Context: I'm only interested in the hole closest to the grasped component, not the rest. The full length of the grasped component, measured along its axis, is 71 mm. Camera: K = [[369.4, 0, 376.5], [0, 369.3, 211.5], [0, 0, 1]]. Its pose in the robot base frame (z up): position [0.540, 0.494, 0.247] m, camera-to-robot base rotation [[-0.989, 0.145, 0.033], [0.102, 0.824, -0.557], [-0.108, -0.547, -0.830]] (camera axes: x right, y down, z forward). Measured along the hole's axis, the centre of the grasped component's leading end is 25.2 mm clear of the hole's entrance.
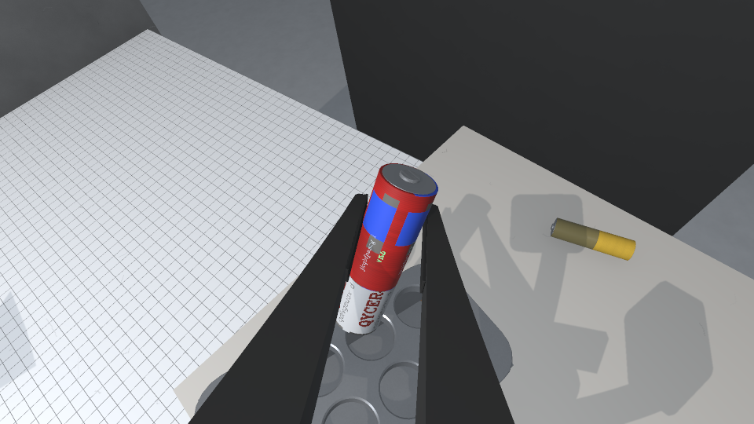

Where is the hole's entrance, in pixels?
(370, 334)

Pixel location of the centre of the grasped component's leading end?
(356, 315)

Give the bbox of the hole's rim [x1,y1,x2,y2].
[346, 312, 394, 359]

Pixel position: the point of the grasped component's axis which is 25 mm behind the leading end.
(372, 274)

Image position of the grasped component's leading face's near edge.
(355, 335)

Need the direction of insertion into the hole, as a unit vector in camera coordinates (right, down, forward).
[-0.07, 0.64, 0.76]

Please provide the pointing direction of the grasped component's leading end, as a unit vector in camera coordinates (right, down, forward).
[-0.28, 0.80, 0.52]

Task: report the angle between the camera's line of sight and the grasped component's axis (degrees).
43

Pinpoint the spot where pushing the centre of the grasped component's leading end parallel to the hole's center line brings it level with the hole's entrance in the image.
(355, 337)

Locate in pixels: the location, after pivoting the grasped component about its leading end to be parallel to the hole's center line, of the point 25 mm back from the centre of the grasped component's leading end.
(357, 287)

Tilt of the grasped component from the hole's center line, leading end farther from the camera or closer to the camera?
closer

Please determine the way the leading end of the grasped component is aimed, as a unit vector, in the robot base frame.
[0.41, 0.34, -0.84]

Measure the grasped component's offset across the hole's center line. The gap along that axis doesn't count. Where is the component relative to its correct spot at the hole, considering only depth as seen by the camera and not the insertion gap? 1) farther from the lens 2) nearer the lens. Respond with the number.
2

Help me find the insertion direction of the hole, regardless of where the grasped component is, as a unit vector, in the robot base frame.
[0.19, 0.10, -0.98]

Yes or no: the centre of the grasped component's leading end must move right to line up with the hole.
yes

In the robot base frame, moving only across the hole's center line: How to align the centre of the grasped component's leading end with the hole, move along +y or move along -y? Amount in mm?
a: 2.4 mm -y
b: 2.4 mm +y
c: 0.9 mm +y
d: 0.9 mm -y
d

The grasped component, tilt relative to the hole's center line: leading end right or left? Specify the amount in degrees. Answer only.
11° left
